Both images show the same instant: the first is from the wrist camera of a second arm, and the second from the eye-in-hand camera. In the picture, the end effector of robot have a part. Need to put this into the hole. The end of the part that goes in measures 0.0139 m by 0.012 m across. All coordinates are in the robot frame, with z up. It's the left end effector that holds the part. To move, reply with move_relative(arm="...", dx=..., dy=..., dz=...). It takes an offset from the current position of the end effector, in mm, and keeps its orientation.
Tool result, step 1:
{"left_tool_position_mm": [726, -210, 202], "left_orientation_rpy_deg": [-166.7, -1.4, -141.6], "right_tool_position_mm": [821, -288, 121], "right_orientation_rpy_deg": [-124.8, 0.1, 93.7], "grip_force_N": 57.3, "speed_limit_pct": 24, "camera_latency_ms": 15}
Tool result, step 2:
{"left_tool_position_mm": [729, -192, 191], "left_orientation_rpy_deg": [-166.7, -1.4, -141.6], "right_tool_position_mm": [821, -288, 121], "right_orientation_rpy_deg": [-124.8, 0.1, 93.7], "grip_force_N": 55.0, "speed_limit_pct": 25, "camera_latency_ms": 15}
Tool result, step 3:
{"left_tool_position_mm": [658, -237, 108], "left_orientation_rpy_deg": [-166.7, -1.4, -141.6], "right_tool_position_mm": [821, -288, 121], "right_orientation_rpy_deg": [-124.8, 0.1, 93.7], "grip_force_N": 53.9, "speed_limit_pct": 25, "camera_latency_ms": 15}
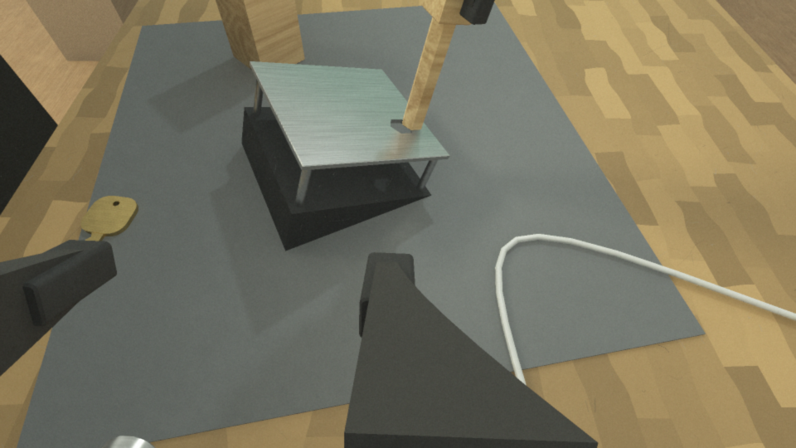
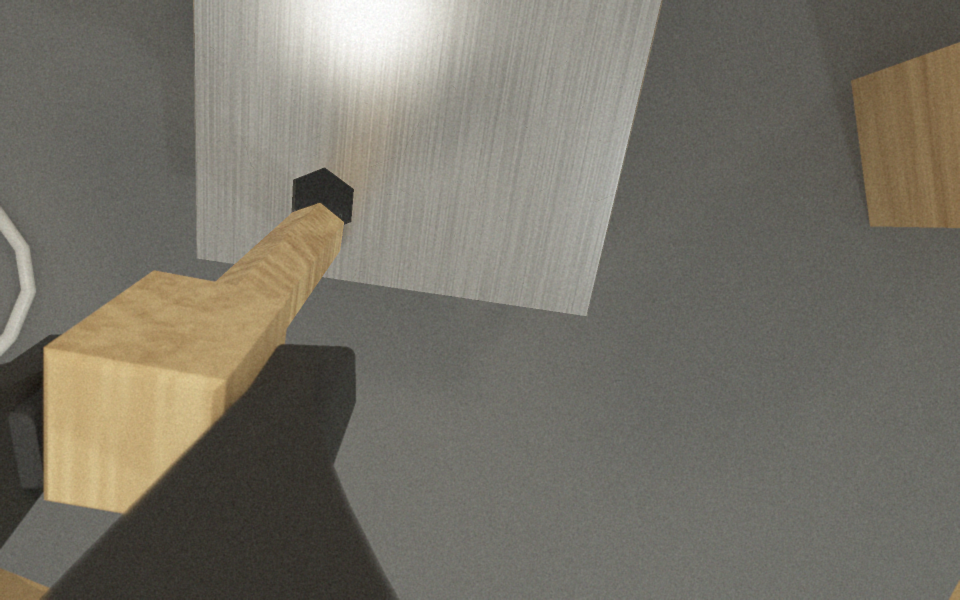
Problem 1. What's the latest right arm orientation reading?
[-124.8, 0.1, 93.7]
